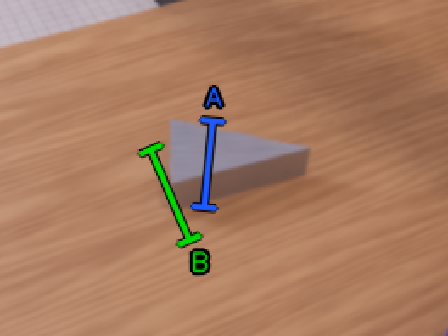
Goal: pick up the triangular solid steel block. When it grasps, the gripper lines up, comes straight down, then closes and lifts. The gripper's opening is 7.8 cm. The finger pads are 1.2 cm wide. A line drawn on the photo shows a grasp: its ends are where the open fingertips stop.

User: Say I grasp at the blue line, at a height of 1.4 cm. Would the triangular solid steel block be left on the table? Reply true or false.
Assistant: false
